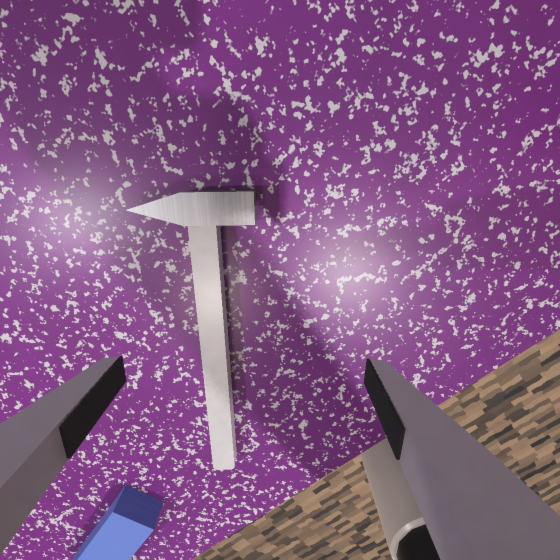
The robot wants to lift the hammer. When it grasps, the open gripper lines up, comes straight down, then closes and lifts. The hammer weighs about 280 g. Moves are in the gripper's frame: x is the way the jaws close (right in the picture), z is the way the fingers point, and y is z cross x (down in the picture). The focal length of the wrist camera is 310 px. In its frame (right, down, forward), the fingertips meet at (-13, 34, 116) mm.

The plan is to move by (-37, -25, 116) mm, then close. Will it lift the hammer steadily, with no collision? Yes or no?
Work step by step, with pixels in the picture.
Open fingertips: (143, 239) and (272, 241)
Their height above the table: 12 mm
Way in: clear.
The fingers overlap it by 4 mm from their tips.
Width at the pads: 19 mm
Once gripped, the pads press on it head-on.
Weight: about 280 g
Center of mass: (208, 233), 5 mm horizontally from the middle of where it's gripped
The pads can hold that.
Answer: Yes

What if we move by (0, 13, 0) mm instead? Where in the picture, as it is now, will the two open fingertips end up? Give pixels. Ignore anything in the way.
(129, 396) and (361, 398)

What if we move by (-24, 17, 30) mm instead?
(108, 361) and (295, 362)
